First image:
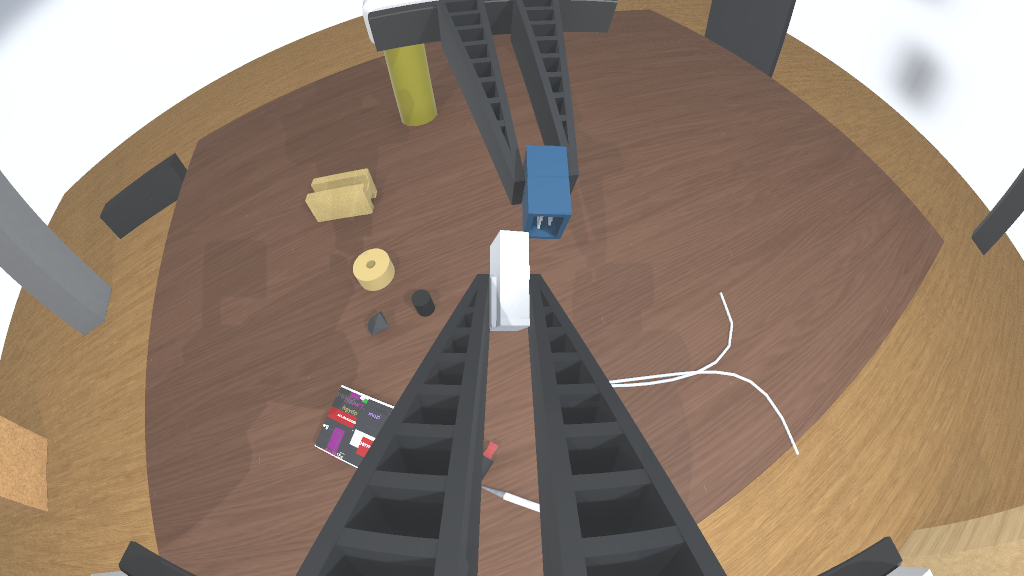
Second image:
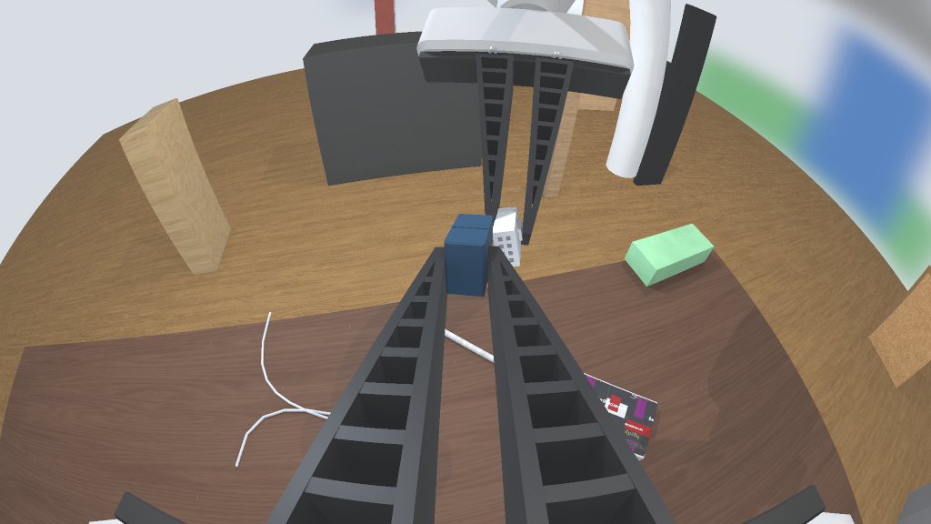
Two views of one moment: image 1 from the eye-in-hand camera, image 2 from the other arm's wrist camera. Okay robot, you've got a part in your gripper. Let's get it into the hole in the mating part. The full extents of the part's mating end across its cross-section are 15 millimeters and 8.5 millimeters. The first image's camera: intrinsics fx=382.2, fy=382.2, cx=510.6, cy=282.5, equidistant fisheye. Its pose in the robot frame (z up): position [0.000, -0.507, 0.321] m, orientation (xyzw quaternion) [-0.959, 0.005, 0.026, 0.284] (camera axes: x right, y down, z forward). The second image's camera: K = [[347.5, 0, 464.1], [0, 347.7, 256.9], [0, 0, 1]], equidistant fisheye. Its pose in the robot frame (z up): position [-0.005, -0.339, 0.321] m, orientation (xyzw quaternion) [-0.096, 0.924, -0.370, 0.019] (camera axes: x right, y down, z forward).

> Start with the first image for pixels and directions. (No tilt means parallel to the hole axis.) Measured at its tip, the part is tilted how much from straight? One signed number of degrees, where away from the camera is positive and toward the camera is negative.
-2°
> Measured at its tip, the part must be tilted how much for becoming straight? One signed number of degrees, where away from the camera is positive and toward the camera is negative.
+2°
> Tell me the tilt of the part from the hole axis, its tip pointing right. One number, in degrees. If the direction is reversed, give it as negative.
0
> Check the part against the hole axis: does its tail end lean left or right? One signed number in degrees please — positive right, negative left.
0
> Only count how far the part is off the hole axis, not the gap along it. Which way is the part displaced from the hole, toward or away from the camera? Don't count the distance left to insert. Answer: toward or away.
away
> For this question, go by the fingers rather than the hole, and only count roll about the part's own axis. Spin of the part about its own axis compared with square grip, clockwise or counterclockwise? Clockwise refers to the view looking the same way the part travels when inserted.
Clockwise
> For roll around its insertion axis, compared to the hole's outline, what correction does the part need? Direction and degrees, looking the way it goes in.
Counterclockwise 11°
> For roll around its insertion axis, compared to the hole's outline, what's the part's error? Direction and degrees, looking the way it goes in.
Clockwise 11°
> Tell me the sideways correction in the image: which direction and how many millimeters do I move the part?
Right, 11.5 mm
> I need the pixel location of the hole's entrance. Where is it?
(545, 227)
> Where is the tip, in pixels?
(508, 238)
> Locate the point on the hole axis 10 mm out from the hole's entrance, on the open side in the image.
(546, 258)
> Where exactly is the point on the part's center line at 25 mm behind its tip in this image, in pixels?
(509, 319)
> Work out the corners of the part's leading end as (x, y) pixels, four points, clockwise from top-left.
(500, 229), (528, 231), (515, 247), (490, 245)
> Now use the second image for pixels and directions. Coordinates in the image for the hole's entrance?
(475, 238)
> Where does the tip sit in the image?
(506, 249)
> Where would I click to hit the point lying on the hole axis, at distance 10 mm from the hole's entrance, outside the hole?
(479, 228)
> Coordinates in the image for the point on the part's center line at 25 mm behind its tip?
(509, 227)
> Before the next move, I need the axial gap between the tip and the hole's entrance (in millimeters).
2.1 mm
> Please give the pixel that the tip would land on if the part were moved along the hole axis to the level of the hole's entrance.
(505, 252)
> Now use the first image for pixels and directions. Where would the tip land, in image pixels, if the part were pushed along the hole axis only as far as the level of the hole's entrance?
(508, 232)
